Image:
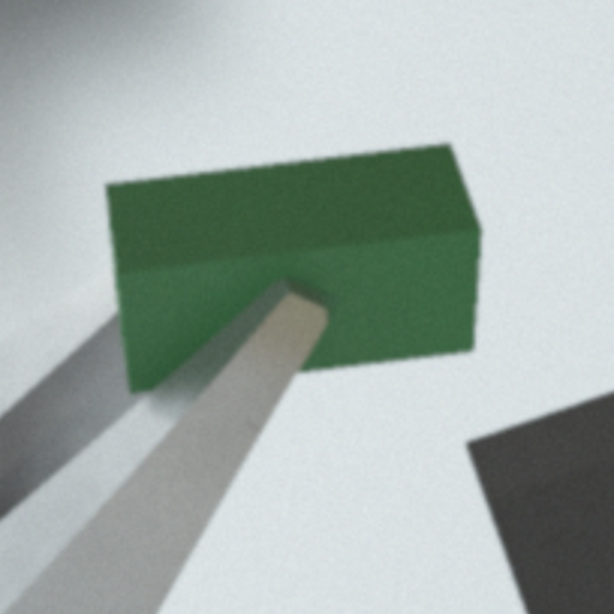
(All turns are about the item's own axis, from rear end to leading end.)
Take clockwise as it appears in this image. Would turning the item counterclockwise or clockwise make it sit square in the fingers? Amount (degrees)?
Counterclockwise, 2°
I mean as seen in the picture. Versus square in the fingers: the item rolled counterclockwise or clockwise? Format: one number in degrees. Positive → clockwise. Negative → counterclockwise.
2
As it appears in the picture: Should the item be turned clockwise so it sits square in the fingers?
No
